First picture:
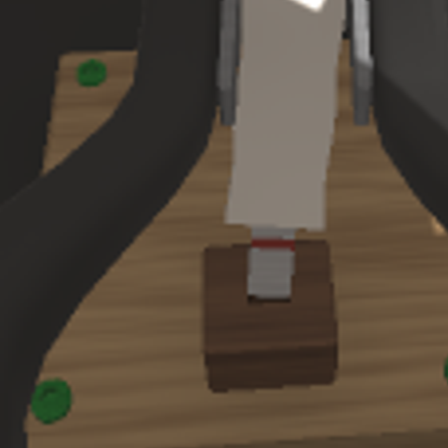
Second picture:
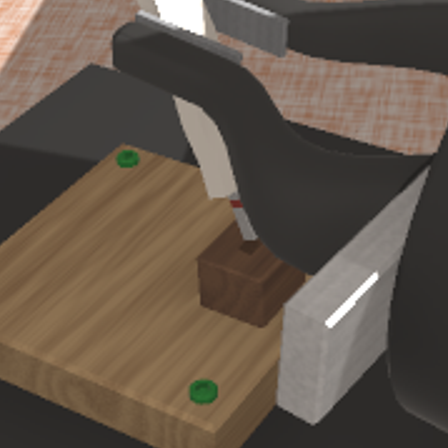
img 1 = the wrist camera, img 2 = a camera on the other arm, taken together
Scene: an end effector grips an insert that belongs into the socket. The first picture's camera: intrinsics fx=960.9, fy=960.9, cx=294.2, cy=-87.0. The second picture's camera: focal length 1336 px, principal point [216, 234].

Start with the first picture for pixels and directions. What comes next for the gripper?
Swing the insert's top 7 degrees left and 25 degrees toward the camera, pivoting on its tip. Roll it 4 degrees counterclockwise, as seen from its top. Shift the insert 1.1 mm away from the camera. Then slide it straight in.
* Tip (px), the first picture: [268, 289]
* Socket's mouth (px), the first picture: [268, 291]
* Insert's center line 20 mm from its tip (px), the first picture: [282, 123]
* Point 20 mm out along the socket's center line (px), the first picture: [263, 187]
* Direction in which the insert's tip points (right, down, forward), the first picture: [-0.08, 0.96, 0.25]
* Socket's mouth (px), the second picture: [251, 244]
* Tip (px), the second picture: [256, 234]
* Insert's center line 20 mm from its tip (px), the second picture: [215, 121]
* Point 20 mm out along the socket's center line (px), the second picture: [246, 142]
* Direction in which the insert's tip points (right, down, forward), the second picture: [0.34, 0.90, 0.27]
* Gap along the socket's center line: 2.4 mm
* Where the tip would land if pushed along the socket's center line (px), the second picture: [257, 246]
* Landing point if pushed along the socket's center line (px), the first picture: [268, 300]
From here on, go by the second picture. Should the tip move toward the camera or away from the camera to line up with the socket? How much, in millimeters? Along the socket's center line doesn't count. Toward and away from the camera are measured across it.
0.6 mm away
